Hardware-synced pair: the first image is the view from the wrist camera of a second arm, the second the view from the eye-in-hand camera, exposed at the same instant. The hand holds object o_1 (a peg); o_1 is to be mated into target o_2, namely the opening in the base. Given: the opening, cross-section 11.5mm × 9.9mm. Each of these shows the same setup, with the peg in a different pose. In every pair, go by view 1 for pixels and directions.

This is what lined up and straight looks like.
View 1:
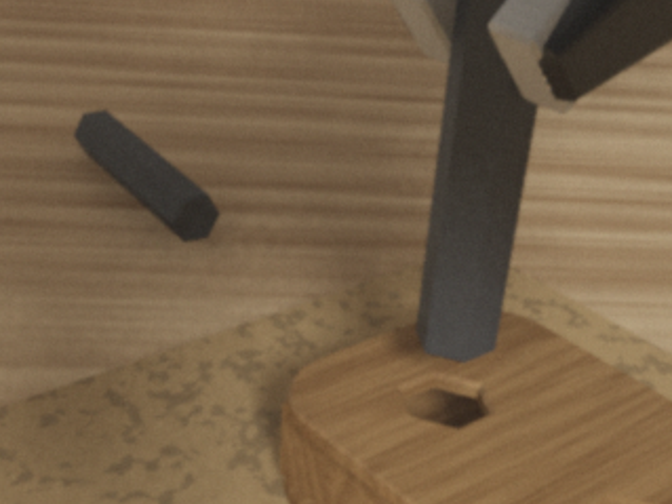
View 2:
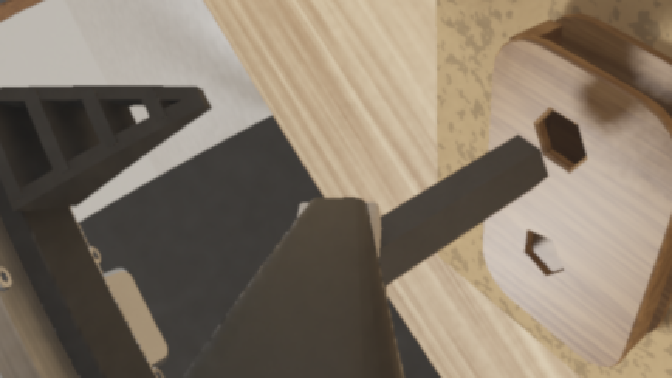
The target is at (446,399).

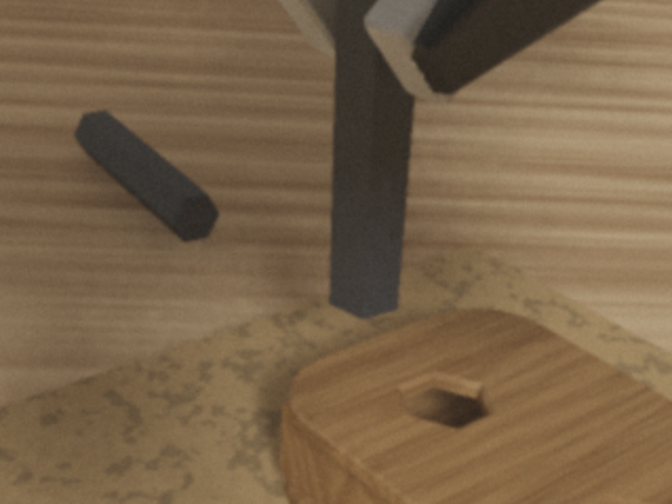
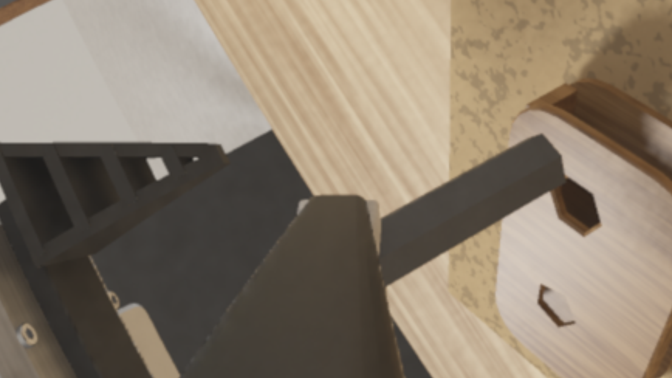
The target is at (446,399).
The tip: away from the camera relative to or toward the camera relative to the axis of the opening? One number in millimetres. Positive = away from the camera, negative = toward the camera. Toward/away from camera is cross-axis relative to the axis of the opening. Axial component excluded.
9.2
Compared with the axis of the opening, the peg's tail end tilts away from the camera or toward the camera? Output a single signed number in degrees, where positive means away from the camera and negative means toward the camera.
-11
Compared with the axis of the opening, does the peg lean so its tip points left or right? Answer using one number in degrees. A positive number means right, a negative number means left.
1
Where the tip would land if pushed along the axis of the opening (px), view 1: (359,350)
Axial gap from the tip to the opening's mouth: 7.8 mm

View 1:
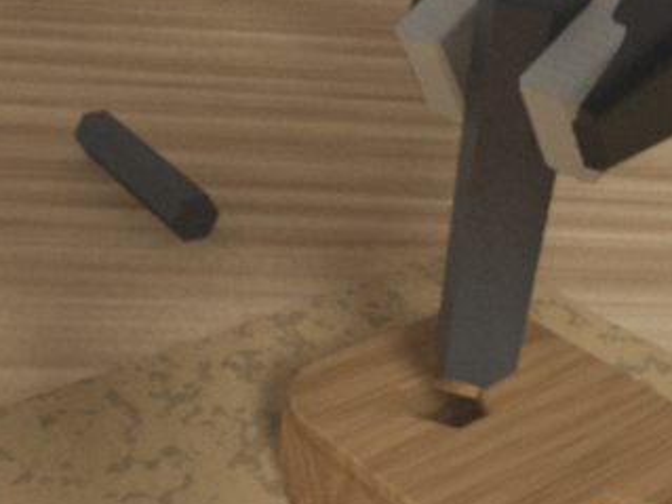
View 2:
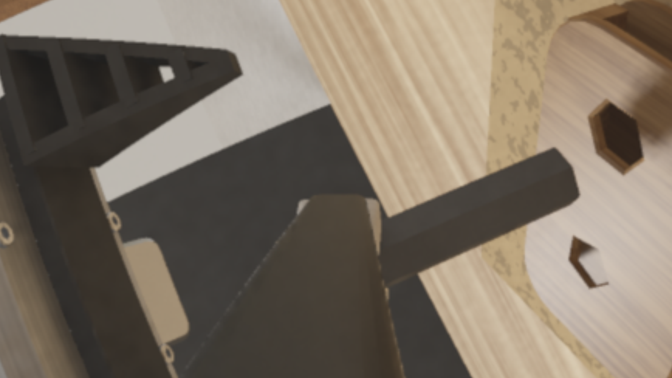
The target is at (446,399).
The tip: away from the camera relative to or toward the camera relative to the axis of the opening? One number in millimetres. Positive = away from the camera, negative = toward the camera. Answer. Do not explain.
-4.2
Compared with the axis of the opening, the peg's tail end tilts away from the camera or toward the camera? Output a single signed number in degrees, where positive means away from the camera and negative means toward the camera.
-13
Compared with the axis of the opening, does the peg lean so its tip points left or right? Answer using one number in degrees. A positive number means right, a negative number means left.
0
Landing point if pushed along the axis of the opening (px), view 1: (465,421)
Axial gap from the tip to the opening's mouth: 8.4 mm

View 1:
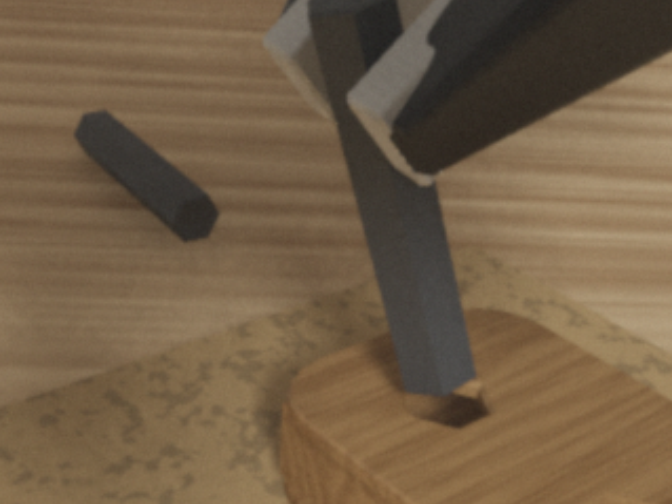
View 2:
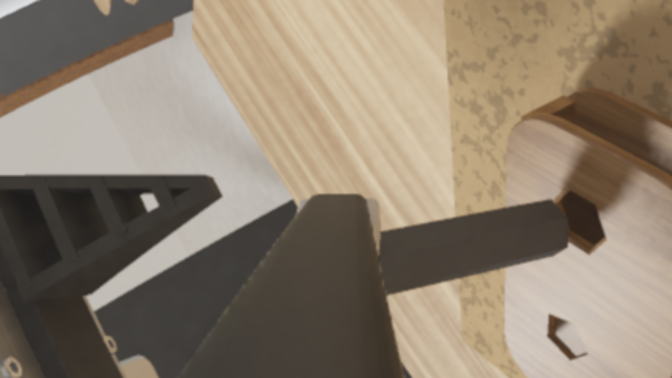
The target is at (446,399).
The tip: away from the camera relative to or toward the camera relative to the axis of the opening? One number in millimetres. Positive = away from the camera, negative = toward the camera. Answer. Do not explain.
-1.2
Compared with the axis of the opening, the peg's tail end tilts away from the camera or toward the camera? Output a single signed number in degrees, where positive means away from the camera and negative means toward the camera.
-4
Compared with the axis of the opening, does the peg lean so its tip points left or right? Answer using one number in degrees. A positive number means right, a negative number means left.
18
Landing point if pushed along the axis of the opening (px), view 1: (435,403)
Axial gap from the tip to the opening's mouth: 4.0 mm

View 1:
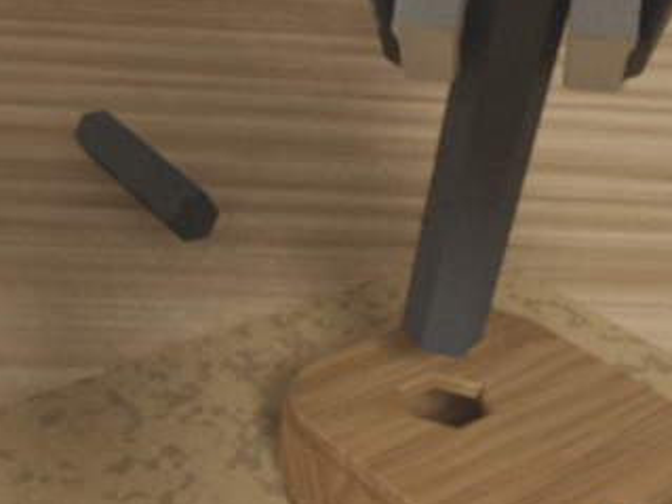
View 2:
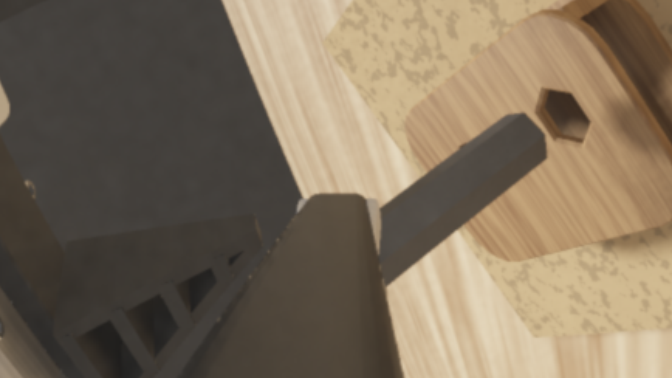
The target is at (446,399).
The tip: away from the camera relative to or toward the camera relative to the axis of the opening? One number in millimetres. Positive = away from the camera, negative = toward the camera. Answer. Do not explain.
-0.3
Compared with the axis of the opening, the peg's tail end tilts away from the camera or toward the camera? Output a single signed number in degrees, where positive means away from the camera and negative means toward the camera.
-4
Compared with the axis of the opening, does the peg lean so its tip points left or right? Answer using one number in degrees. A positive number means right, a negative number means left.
-4
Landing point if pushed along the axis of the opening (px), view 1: (431,398)
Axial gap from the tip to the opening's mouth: 8.9 mm

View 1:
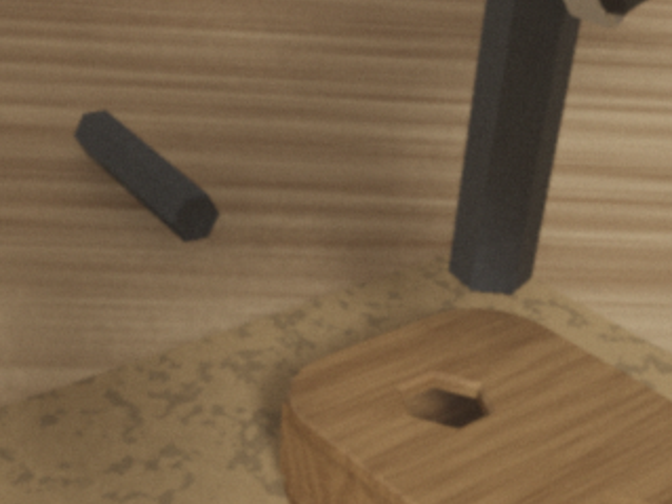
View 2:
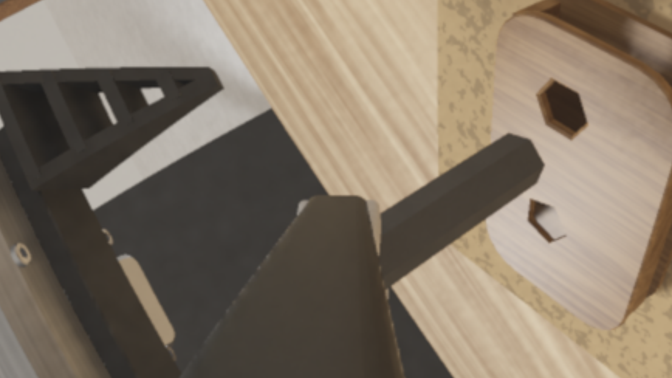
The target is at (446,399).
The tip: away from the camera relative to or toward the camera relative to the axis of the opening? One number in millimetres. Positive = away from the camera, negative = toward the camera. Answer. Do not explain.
3.5
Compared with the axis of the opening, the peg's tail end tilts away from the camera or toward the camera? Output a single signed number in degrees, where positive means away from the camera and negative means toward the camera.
0
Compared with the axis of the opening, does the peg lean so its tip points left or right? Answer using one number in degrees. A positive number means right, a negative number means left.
0
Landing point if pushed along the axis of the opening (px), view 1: (471,387)
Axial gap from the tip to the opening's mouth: 15.4 mm
